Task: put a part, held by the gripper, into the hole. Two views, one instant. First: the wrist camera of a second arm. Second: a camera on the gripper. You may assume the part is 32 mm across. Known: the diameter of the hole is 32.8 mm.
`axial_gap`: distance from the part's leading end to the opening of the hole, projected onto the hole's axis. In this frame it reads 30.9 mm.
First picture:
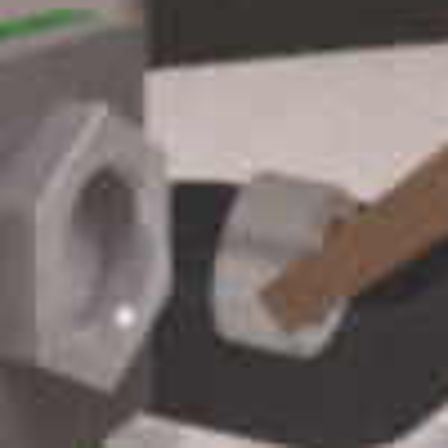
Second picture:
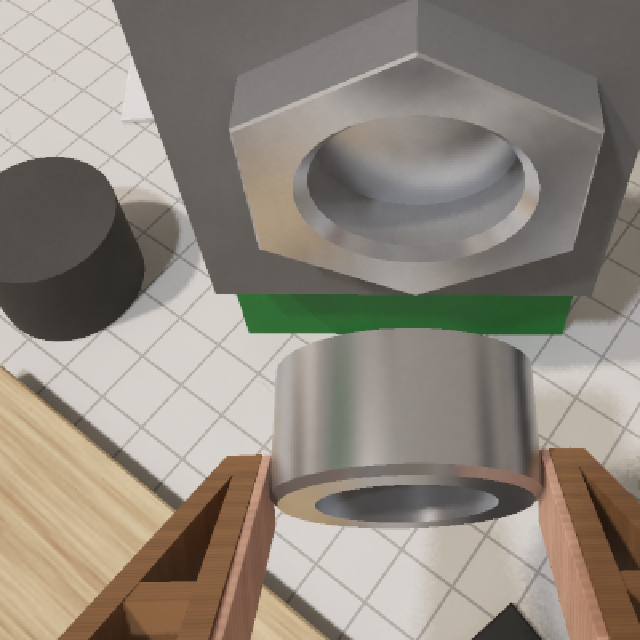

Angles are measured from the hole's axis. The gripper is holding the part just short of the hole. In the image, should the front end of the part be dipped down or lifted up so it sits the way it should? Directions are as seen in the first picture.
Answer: down
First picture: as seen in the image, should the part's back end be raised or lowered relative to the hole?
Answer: it should be raised.
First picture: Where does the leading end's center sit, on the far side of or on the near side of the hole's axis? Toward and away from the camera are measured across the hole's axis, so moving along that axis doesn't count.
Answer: near side
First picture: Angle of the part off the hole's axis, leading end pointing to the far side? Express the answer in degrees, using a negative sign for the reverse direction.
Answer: -4
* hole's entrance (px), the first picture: [108, 253]
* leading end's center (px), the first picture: [249, 254]
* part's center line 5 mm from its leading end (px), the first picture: [274, 259]
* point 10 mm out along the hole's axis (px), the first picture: [154, 259]
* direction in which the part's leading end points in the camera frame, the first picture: [-0.90, -0.22, 0.37]
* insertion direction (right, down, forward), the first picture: [-0.89, -0.12, 0.43]
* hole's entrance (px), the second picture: [416, 197]
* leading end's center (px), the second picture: [404, 375]
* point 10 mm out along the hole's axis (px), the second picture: [415, 253]
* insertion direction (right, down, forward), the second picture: [0.01, -0.81, 0.58]
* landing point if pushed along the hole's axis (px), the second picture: [406, 180]
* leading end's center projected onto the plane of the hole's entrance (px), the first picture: [104, 234]
